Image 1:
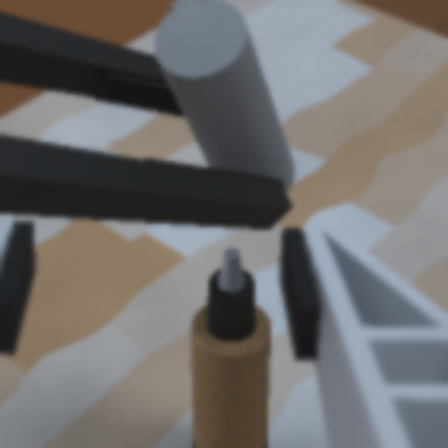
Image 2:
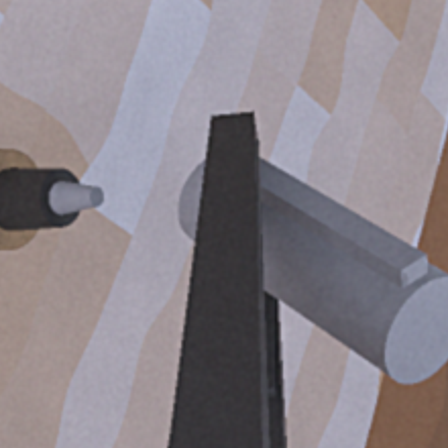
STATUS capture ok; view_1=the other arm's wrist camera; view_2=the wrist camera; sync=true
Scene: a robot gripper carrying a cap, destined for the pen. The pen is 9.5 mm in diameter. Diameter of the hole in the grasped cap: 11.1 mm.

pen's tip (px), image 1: (231, 253)
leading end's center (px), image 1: (256, 175)
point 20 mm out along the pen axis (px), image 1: (232, 164)
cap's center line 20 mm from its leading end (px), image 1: (230, 111)
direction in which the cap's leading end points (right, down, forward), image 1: [0.24, 0.49, 0.84]
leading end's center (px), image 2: (216, 195)
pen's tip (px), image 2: (96, 196)
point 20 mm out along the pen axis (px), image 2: (205, 193)
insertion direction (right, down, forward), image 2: [-0.78, 0.08, 0.62]
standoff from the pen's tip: 18.6 mm
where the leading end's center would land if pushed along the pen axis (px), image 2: (117, 198)
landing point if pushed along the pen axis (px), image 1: (254, 257)
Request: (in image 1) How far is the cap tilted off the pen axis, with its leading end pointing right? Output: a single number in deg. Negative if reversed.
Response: 12
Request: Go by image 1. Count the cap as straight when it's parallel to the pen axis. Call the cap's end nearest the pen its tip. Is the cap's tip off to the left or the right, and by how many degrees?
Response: The right, 12°
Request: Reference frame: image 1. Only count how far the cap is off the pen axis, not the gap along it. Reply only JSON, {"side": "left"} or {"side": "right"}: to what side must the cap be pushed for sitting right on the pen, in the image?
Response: {"side": "left"}
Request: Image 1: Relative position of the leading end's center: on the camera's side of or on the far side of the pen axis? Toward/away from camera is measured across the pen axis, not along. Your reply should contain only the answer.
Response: camera's side
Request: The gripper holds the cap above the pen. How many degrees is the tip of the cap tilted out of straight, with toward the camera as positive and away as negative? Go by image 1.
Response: -22°
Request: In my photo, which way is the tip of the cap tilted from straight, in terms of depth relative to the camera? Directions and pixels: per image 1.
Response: Away from the camera
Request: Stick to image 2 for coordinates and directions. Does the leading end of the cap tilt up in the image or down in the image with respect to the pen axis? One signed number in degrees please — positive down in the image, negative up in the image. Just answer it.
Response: -24
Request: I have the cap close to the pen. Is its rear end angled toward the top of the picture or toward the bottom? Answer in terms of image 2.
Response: Bottom
